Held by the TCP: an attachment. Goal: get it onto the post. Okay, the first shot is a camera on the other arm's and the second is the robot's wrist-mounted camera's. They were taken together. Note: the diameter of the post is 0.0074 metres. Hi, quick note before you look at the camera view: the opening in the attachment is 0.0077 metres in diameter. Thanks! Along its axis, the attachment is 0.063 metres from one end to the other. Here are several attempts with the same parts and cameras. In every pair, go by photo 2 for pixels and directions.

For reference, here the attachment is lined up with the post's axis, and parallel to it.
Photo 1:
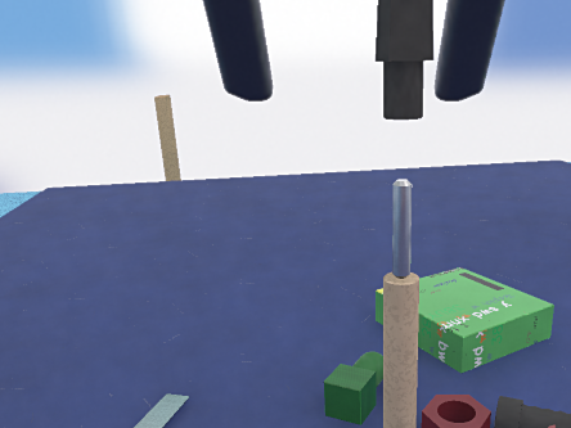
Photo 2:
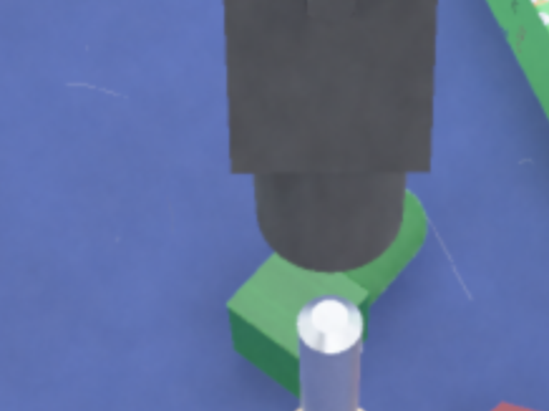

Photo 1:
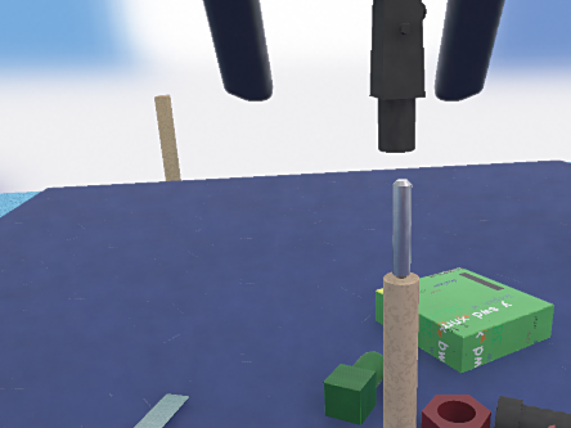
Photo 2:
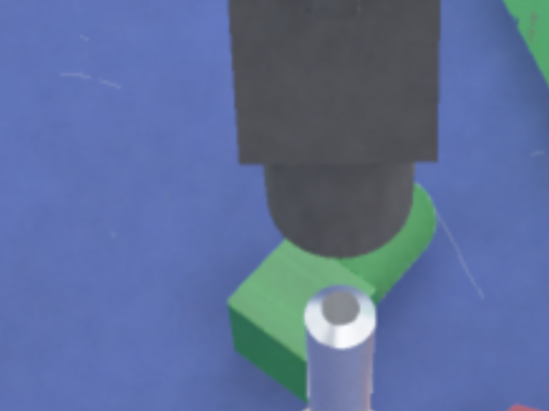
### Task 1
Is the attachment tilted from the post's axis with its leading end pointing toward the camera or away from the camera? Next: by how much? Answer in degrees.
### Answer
2 degrees away
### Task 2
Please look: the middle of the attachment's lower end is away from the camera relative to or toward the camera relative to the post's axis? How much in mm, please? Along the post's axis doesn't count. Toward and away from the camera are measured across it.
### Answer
7 mm away
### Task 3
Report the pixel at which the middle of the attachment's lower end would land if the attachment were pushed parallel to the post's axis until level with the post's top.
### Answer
(339, 249)

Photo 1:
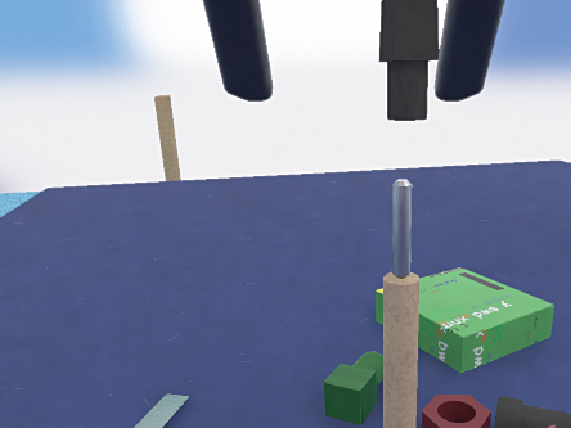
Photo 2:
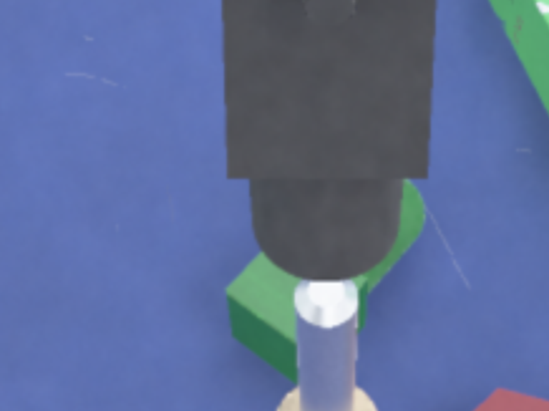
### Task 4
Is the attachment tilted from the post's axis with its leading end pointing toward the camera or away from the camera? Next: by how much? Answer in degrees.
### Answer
1 degree toward
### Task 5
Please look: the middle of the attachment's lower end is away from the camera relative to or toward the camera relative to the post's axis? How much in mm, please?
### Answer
4 mm toward
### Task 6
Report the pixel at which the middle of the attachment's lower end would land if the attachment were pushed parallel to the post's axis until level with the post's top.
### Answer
(326, 325)

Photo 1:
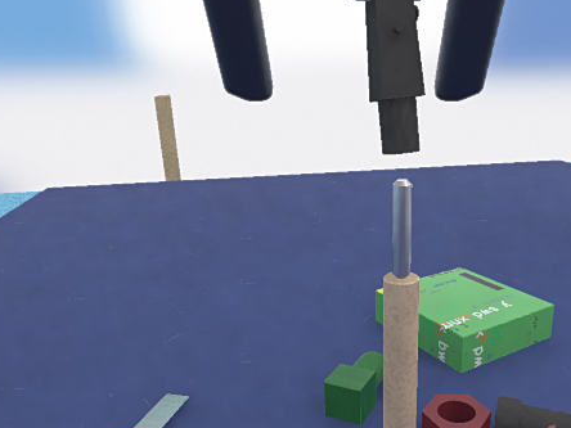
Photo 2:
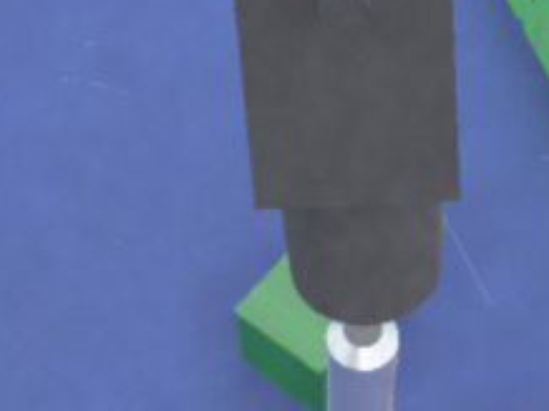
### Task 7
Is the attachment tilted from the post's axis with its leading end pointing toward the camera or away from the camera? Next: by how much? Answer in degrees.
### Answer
7 degrees toward
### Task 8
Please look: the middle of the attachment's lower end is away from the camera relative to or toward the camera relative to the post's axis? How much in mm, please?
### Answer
2 mm away
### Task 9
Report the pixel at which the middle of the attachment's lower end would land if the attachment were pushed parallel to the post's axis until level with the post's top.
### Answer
(363, 312)

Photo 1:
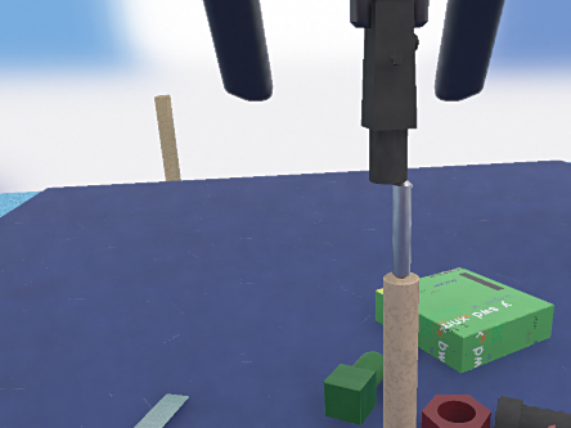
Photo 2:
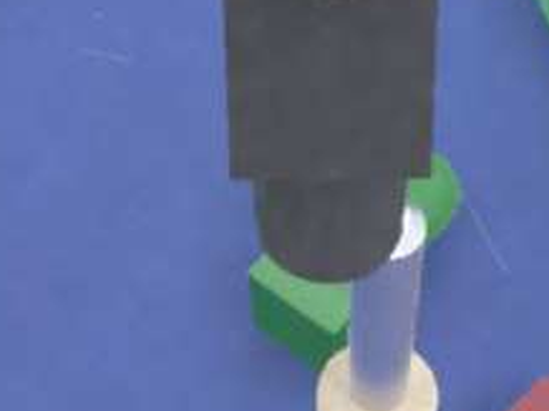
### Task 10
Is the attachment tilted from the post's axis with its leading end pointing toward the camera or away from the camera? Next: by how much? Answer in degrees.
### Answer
0 degrees
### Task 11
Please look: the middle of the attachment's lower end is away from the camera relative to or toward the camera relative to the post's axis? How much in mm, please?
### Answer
1 mm toward
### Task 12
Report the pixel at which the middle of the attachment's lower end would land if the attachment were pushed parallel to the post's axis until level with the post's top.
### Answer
(329, 222)
